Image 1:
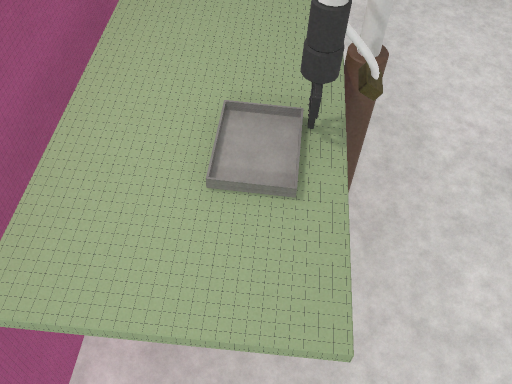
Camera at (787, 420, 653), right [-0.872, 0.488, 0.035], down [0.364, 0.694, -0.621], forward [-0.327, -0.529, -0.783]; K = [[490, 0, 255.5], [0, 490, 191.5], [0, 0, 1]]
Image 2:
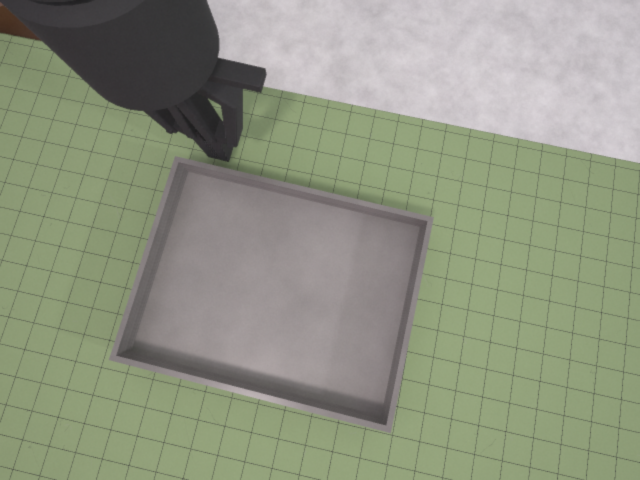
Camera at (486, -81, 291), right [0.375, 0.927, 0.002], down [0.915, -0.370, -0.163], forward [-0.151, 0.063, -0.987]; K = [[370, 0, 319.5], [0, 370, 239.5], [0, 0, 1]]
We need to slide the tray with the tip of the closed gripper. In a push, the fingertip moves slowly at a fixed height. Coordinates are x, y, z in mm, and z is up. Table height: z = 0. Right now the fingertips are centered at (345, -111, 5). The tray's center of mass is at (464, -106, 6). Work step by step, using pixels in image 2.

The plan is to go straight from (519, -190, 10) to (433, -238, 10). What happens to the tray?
Center of mass: (279, 287)
Path: (196, 402) to (97, 315)
Looking along the push, its line passes 100 mm left of the center of mass.
Pushing on the left turns it clockwise.
Answer: It slides, and turns clockwise by about 10° (seen from above).
